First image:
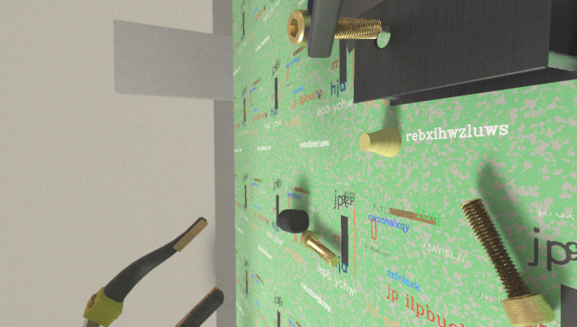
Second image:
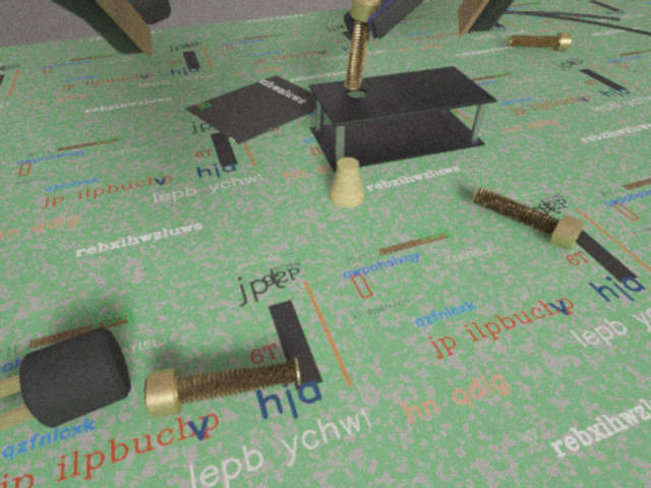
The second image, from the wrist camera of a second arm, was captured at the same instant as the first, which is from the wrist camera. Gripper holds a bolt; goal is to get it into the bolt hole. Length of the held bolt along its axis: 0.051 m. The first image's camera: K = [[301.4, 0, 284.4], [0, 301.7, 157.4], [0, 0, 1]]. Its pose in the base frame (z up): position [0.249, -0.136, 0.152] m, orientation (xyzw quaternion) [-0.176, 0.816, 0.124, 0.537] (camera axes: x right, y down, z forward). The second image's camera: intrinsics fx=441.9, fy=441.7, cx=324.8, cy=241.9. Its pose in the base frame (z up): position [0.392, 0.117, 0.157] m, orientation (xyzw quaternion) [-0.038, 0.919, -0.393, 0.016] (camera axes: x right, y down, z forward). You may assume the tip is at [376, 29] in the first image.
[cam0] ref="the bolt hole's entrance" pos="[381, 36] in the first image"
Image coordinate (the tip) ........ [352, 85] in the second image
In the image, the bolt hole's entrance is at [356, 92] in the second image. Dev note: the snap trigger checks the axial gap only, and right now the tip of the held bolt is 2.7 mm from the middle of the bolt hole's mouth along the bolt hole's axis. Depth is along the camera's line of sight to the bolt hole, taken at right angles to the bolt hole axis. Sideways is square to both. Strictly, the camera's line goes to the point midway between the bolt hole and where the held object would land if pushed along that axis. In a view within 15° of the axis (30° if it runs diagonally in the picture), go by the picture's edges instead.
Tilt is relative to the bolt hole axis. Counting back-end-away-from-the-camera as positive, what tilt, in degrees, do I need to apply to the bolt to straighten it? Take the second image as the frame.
7 degrees
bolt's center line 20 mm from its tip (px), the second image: [357, 54]
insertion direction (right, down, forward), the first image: [0.92, -0.01, 0.39]
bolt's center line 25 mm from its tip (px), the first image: [339, 28]
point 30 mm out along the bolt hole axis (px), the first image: [334, 28]
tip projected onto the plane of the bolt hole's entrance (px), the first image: [379, 29]
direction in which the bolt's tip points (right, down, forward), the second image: [-0.11, 0.62, 0.78]

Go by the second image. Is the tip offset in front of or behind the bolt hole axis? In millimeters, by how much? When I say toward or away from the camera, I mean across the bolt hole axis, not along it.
behind, 3.3 mm
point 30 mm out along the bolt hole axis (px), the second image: [359, 41]
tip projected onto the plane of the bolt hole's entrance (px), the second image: [351, 90]

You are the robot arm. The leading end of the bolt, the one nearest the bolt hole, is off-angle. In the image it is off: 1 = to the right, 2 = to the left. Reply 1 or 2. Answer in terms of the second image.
2

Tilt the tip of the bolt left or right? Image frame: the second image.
Right
